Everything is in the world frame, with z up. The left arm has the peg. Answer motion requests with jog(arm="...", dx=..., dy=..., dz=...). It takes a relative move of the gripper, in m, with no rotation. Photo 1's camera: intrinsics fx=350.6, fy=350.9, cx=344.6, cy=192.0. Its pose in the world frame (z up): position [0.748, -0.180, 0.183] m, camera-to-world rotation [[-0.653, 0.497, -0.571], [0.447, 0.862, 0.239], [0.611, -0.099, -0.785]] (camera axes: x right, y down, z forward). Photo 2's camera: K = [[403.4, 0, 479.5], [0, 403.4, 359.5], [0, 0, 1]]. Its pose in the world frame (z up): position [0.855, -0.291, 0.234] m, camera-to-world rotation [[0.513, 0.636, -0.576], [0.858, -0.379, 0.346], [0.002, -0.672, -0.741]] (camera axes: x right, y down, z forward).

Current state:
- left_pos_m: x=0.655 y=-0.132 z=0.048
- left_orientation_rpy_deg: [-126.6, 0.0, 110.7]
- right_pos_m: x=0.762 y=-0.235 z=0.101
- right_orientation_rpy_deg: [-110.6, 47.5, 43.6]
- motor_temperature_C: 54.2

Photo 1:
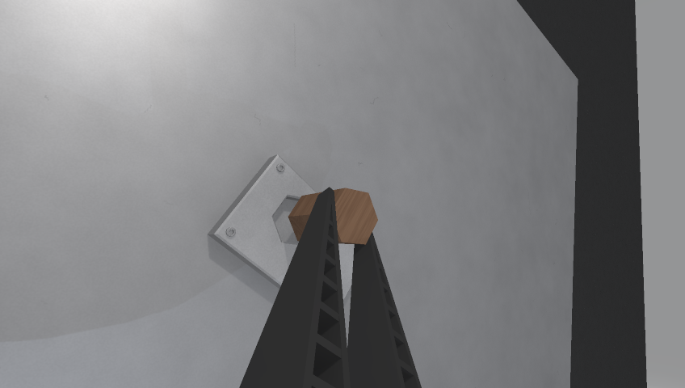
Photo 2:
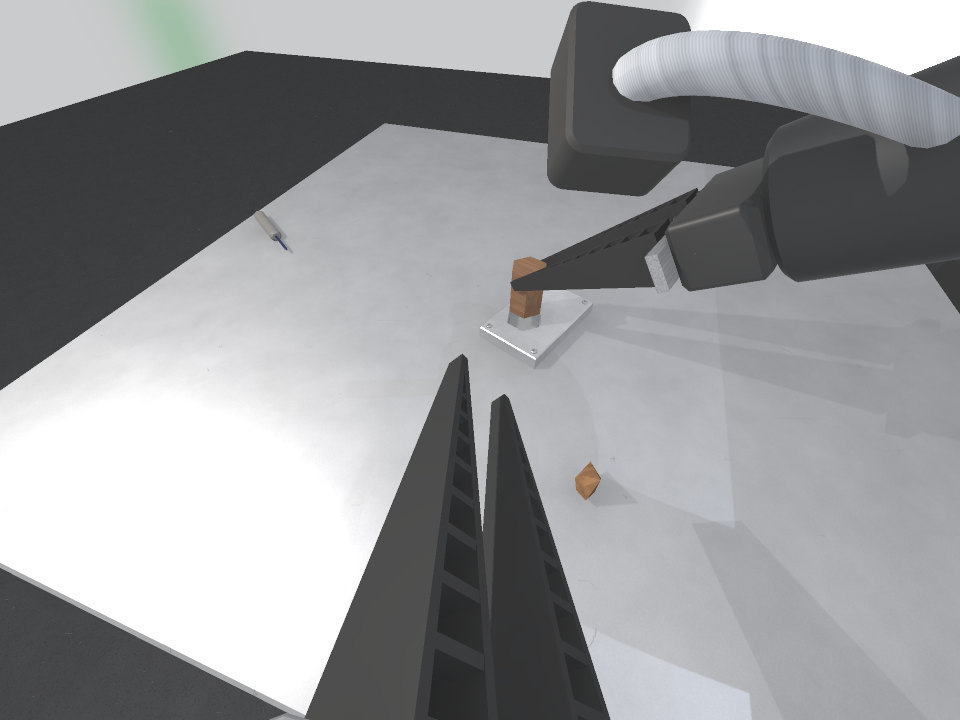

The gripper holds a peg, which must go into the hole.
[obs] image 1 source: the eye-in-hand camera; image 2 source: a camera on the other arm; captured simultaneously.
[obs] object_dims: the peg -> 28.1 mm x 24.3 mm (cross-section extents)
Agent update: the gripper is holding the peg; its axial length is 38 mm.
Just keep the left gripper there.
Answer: jog(arm="left", dx=0.000, dy=0.000, dz=0.000)

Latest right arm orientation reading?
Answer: [-110.6, 47.5, 43.6]

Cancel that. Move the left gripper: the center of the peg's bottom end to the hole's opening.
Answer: jog(arm="left", dx=0.003, dy=-0.002, dz=-0.009)
